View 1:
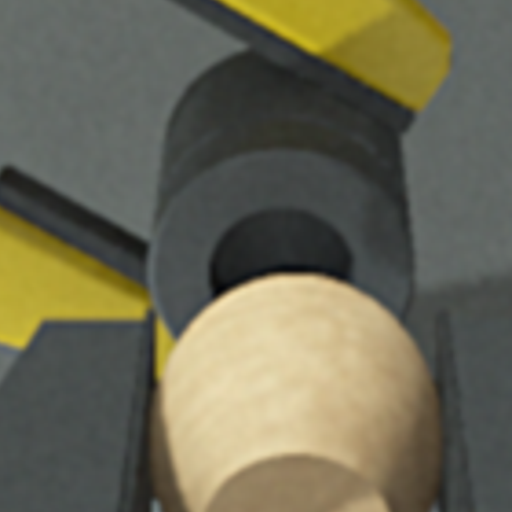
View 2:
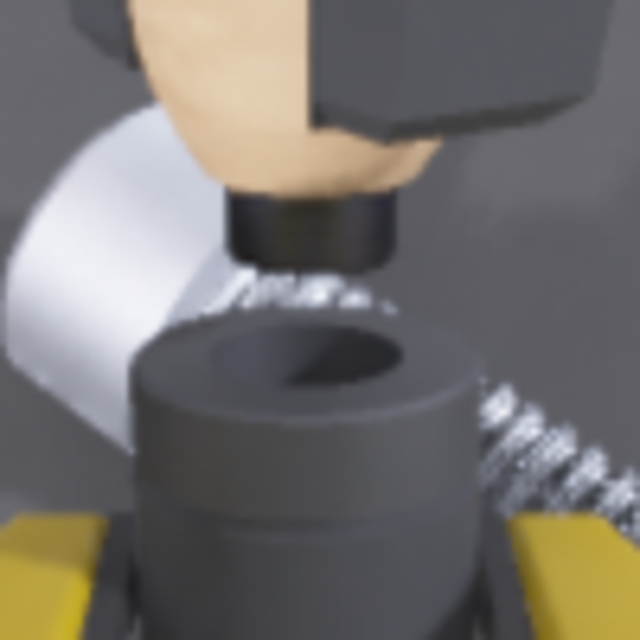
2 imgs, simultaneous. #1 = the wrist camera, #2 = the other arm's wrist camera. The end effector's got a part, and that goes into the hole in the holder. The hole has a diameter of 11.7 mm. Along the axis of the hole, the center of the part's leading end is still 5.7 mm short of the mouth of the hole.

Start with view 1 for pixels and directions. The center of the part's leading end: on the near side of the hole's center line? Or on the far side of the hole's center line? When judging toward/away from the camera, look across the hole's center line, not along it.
far side
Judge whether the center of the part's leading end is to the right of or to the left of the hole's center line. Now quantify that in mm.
right, 1 mm
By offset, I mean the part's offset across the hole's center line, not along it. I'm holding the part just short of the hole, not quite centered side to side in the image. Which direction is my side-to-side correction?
Leftward.
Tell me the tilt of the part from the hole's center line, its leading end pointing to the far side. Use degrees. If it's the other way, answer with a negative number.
0
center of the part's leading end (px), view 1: (296, 321)
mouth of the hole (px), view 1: (282, 275)
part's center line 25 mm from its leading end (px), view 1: (296, 502)
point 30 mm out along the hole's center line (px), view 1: (280, 482)
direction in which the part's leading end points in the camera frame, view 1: [0.00, -0.40, 0.92]
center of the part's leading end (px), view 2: (310, 255)
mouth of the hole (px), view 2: (305, 353)
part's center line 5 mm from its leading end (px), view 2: (310, 173)
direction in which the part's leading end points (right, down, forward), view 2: [0.01, 0.94, 0.34]
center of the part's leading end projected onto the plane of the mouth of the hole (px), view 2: (311, 345)
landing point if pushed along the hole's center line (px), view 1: (295, 287)
